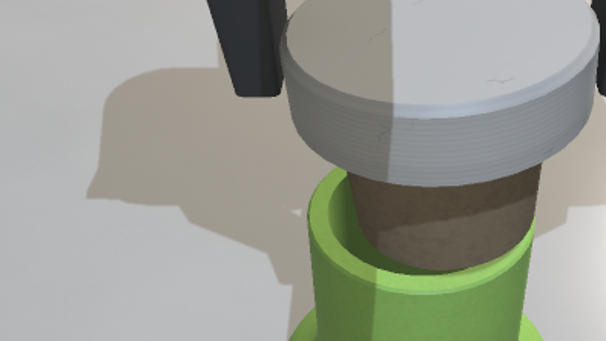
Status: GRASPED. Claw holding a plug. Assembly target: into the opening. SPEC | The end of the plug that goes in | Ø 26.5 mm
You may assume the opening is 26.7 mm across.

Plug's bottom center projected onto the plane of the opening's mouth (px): (444,220)
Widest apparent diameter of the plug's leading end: 177 px
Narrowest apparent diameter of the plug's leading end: 116 px
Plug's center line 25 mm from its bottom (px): (438,47)
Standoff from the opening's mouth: 3 mm
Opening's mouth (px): (421,208)
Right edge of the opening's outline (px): (514,212)
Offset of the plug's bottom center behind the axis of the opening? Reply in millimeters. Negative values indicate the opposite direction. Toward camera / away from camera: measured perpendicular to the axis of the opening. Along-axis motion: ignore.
-2
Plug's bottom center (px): (445,206)
